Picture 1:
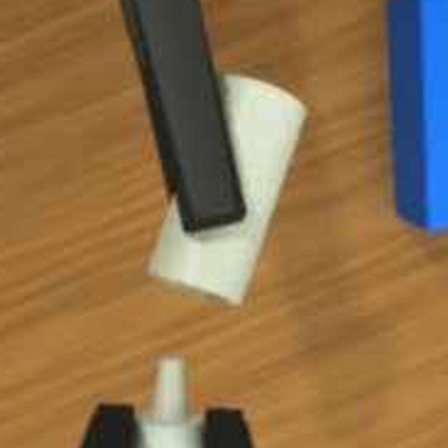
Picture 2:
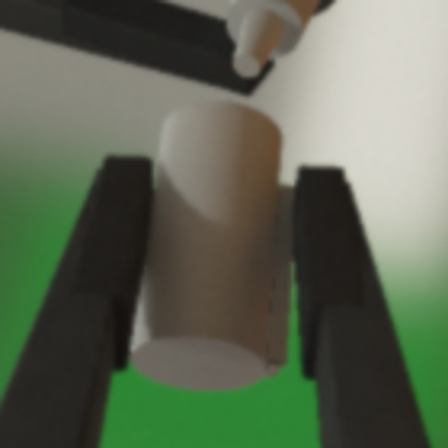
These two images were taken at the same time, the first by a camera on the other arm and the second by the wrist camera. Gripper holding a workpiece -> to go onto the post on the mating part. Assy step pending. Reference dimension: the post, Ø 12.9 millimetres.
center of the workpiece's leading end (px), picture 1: x=193, y=289
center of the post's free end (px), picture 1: x=172, y=359
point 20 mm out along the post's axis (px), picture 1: x=177, y=240
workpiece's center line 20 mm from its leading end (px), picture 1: x=232, y=175
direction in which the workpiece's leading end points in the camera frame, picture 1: [-0.32, 0.95, 0.02]
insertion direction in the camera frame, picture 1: [-0.05, 0.97, 0.22]
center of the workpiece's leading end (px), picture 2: x=223, y=134
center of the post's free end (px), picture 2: x=246, y=65
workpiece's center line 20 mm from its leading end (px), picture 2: x=209, y=264
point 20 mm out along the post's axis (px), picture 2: x=208, y=153
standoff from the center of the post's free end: 12.0 mm
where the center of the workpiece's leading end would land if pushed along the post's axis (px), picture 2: x=245, y=83
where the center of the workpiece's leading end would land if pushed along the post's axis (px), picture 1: x=190, y=359
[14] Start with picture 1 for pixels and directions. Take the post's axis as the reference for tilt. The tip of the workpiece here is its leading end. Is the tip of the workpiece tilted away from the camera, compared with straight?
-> No
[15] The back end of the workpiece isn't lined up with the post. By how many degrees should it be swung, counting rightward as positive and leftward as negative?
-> -16.1°
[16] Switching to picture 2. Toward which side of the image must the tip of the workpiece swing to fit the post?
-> Right
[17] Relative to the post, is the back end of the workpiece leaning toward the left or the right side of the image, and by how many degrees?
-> Toward the right side, 14.4 degrees
